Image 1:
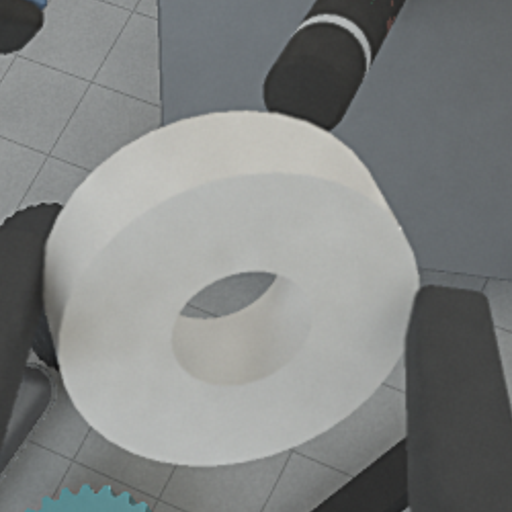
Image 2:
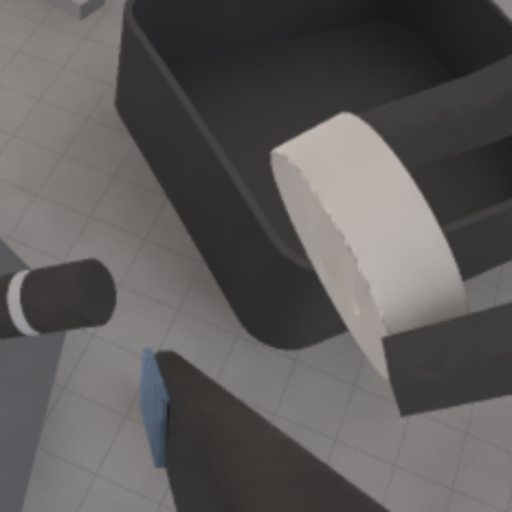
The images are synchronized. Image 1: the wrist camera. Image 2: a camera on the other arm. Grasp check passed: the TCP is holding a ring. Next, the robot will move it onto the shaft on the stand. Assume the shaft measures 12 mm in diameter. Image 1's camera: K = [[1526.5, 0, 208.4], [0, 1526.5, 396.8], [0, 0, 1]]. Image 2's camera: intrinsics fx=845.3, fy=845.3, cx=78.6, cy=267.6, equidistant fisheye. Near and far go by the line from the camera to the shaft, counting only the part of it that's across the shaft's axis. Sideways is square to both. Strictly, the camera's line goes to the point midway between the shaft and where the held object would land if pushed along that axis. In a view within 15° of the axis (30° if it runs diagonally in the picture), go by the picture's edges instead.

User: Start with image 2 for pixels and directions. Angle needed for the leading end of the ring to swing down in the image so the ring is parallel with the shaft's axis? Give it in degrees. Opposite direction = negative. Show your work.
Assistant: Leading end at (333, 268)
10 mm back along its center line: (388, 238)
If it were straight, that would be at (395, 258)
The difference has a component of 21.0 px up in the image
At about 6.56 px/mm, that's 21.0 / 6.56 = 3.2 mm
Its rear end leans asin(3.2 / 10) = 19° that way, so its leading end points down in the image
Final answer: -19
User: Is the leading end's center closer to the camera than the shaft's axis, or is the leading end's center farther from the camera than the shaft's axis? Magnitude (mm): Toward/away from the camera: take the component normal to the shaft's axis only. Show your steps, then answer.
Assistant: Image 2: leading end at (333, 268), shaft at (101, 291)
Image 1: leading end at (215, 264), shaft at (303, 98)
Let g be the gap along the axis, d the offset away from image 2's camera, and s the offset downward in image 2
s ≈ 2.5 mm
In image 2 it looks 35.9 mm out along the axis: 0.85 g + 0.53 d - 0.01 s = 35.9
In image 1 it looks 1.1 mm across the axis (right is positive): 0.9 d - 0.43 s = 1.1
Solving: g = 40.8 mm, d = 2.4 mm
Final answer: Farther, 2.4 mm
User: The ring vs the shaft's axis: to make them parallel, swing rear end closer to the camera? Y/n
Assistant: Yes
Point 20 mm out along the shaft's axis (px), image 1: (266, 161)
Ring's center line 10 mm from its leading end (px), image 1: (237, 317)
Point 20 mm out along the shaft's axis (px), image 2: (204, 274)
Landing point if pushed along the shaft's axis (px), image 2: (110, 304)
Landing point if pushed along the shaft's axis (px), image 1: (299, 121)
